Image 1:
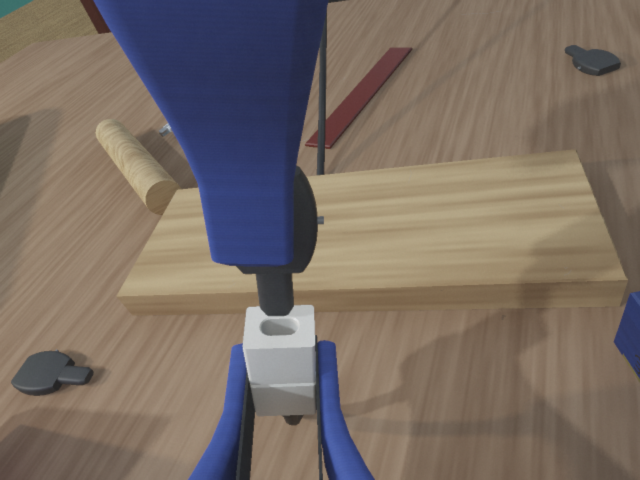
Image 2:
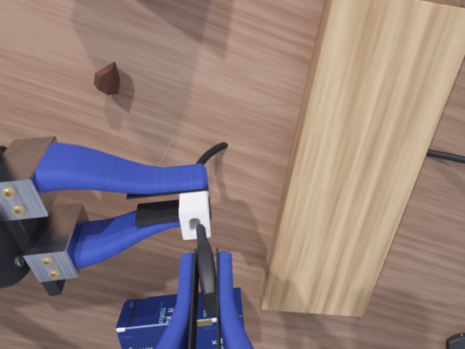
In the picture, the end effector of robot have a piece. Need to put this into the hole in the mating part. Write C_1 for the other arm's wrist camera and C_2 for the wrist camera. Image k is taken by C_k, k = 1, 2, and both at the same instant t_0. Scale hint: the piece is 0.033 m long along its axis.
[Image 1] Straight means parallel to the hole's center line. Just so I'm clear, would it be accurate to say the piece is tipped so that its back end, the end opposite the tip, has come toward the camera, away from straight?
No

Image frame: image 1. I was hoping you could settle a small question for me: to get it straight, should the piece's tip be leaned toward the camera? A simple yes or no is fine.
No

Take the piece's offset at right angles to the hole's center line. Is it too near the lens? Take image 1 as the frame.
No

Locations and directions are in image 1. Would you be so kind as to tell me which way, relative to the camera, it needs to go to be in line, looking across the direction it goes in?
Toward the camera

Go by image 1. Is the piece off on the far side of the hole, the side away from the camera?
Yes
